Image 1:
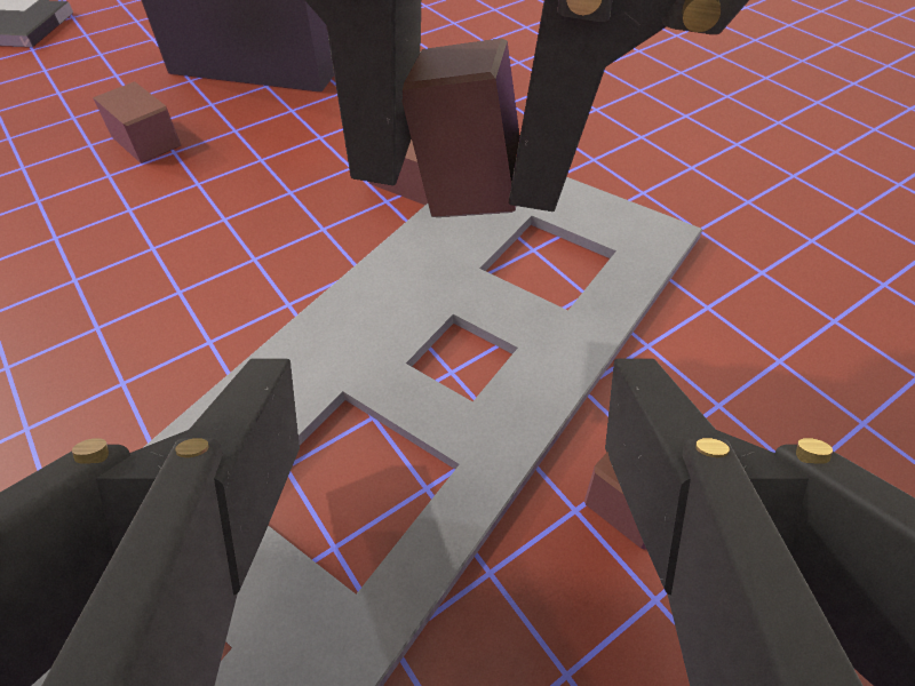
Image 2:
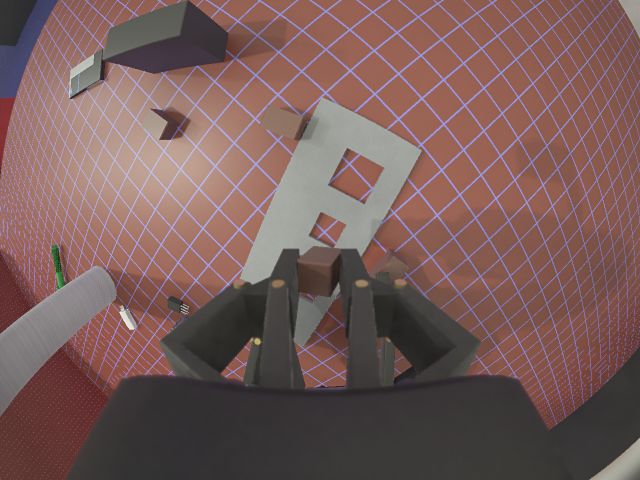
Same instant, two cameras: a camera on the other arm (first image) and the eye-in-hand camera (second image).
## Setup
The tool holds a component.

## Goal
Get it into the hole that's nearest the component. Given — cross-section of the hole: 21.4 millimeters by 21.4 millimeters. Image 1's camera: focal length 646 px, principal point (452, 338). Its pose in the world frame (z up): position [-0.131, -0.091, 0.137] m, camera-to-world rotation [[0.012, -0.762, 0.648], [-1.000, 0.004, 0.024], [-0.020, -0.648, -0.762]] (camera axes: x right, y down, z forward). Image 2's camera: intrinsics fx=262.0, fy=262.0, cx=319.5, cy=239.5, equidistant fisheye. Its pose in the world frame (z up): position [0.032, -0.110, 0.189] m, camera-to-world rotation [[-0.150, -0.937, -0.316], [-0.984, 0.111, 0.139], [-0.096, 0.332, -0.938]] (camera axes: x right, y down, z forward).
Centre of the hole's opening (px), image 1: (462, 355)
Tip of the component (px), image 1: (479, 194)
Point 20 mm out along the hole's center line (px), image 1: (461, 303)
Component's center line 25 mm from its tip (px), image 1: (456, 70)
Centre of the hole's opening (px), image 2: (327, 230)
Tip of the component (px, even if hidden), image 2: (328, 261)
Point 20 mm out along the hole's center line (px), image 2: (325, 239)
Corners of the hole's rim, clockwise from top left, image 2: (320, 211), (346, 224), (333, 248), (308, 236)
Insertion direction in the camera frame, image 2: [0.10, -0.33, 0.94]
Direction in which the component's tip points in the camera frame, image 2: [0.28, -0.24, 0.93]
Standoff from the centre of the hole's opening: 53.1 mm
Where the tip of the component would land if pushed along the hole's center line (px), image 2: (332, 231)
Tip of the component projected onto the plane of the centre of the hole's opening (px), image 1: (477, 359)

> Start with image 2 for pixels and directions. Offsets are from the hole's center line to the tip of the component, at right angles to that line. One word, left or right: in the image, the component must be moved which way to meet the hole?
left

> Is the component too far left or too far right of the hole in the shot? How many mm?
Right, 4.2 mm

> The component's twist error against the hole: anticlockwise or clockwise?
The twist error is anticlockwise.

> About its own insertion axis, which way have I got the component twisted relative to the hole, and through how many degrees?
Counterclockwise, through 26 degrees.

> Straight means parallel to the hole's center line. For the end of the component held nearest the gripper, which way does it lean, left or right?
left

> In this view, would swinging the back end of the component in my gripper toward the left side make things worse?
Yes

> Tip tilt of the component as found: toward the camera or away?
As found, the tip is tilted 3° away from the camera.

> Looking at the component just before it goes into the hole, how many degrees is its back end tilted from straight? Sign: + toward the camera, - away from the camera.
+3°
